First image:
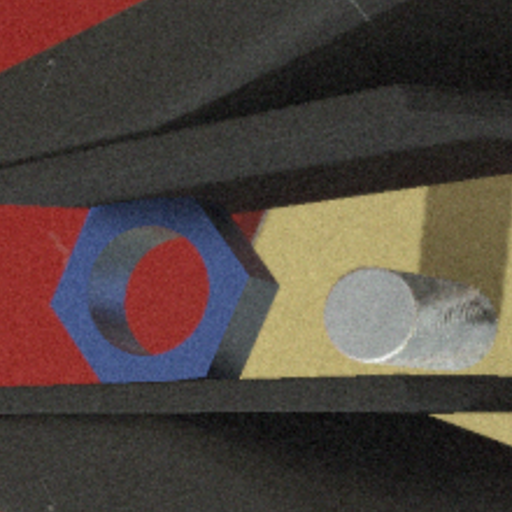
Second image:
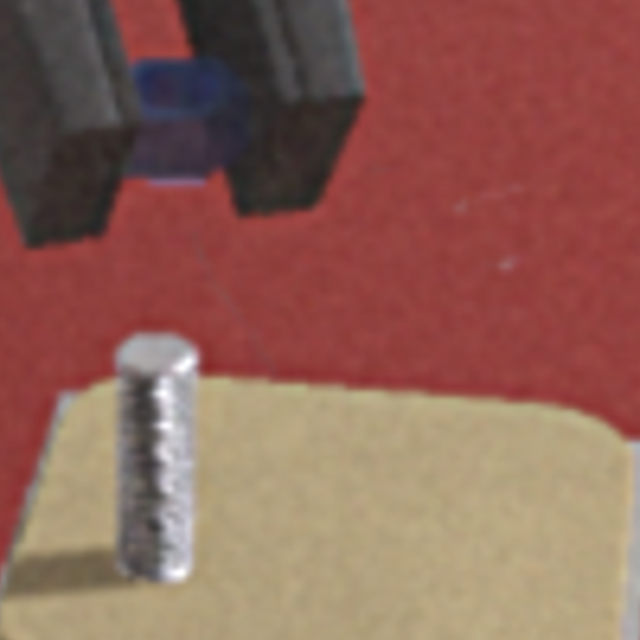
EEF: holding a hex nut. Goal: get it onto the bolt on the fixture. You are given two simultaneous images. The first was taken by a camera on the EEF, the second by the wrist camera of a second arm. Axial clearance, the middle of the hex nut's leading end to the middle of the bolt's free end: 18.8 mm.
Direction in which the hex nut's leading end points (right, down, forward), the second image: [0.05, 0.87, 0.50]
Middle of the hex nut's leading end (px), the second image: x=174, y=151
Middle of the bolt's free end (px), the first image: x=368, y=314
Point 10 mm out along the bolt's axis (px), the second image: x=156, y=234
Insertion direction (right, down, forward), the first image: [0.50, 0.01, 0.86]
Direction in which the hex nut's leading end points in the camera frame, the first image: [0.49, 0.05, 0.87]
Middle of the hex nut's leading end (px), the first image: x=183, y=300
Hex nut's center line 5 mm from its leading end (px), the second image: x=171, y=88
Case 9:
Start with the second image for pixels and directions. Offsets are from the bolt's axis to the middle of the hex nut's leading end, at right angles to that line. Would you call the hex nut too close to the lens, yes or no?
Yes
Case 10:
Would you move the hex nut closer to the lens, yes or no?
No
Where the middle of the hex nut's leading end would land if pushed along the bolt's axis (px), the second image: x=171, y=380
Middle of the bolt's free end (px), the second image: x=155, y=352
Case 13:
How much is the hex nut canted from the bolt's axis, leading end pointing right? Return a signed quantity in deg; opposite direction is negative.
+3
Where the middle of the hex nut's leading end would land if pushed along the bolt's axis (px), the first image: x=301, y=315
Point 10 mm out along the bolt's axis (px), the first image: x=313, y=306
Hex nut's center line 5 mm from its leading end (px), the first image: x=147, y=290
